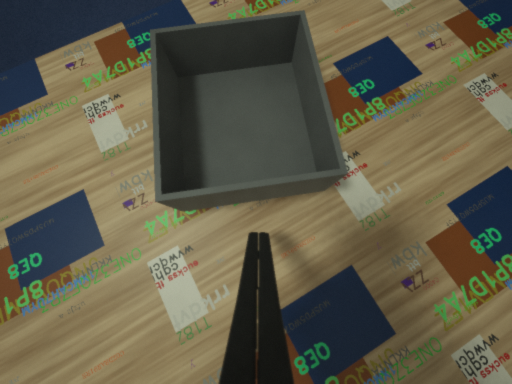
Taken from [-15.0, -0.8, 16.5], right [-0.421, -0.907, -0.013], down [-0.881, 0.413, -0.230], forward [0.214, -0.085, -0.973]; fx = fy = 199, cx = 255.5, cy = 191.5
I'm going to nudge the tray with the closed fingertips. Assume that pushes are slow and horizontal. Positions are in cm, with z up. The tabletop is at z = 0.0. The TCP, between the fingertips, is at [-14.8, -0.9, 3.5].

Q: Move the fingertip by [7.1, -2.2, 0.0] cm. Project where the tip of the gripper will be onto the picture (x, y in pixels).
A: [244, 130]

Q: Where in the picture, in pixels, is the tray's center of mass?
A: [242, 119]

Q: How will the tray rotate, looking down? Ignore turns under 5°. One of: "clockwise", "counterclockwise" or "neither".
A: neither

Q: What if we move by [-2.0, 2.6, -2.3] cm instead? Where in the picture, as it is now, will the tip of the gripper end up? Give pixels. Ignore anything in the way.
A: [237, 278]

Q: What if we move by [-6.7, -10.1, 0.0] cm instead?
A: [455, 265]
